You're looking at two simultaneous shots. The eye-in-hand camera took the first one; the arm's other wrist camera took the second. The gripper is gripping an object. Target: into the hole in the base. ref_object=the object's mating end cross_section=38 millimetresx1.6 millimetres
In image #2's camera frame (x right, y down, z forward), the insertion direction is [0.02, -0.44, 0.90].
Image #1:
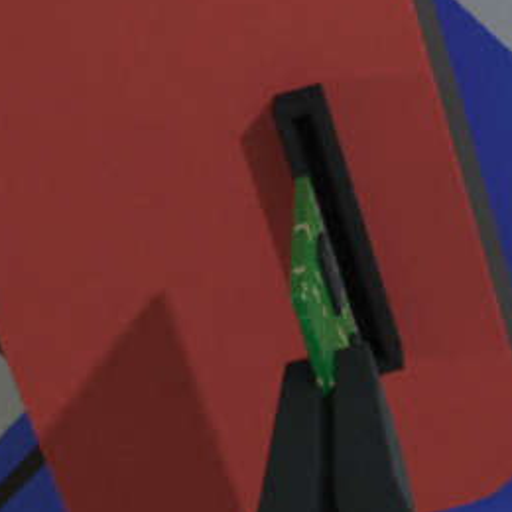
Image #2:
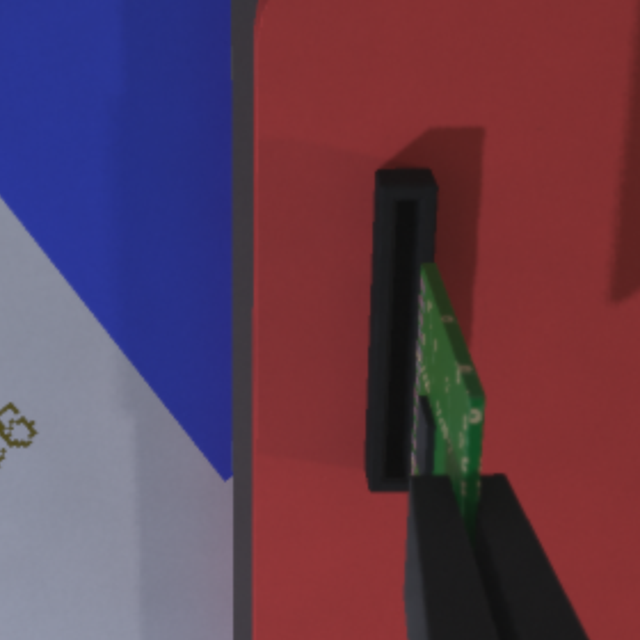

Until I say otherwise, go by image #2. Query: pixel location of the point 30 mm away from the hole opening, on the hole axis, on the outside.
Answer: (432, 449)
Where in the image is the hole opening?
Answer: (402, 346)
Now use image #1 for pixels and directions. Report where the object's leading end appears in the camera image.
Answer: (343, 308)
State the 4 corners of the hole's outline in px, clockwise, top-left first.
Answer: (290, 120), (310, 115), (386, 361), (367, 366)
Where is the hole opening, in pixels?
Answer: (339, 244)
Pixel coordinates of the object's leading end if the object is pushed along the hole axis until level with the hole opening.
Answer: (342, 246)
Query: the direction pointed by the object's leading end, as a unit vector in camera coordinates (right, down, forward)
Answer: [-0.01, -0.34, 0.94]
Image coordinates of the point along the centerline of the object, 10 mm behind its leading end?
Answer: (344, 342)
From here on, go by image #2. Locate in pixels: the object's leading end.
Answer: (420, 412)
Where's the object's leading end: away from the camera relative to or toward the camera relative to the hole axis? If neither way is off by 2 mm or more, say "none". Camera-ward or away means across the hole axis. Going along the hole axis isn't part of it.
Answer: none
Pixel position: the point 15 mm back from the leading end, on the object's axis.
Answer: (437, 471)
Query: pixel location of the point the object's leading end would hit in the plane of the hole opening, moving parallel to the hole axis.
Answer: (400, 343)
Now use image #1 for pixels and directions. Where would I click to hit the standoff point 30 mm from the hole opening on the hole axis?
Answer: (340, 335)
